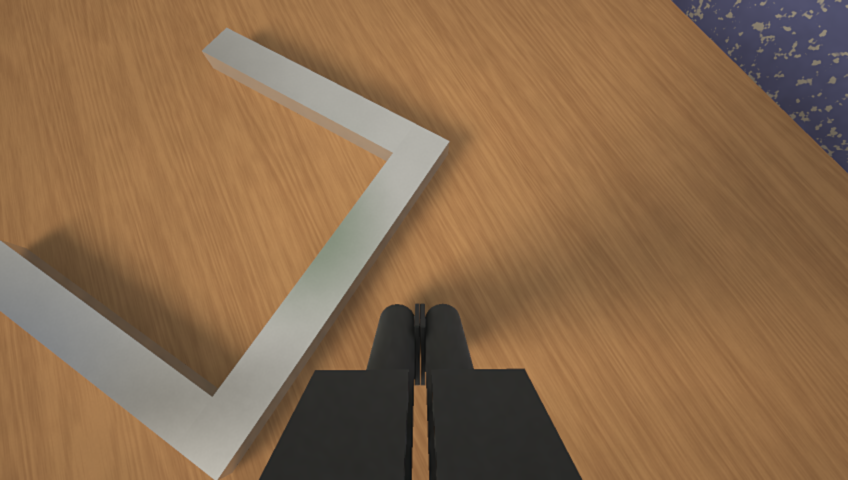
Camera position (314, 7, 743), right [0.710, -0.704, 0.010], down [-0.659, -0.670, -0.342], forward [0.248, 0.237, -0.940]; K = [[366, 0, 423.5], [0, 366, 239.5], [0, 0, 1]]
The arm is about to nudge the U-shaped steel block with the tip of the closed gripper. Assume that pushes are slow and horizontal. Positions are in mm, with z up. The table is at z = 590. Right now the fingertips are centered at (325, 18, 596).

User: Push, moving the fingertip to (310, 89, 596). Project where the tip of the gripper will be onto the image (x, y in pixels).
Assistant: (278, 233)

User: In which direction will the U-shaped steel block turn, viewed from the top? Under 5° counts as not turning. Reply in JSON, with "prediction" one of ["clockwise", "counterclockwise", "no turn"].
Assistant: {"prediction": "no turn"}

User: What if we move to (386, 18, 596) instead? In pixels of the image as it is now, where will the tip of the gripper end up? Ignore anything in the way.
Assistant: (520, 228)
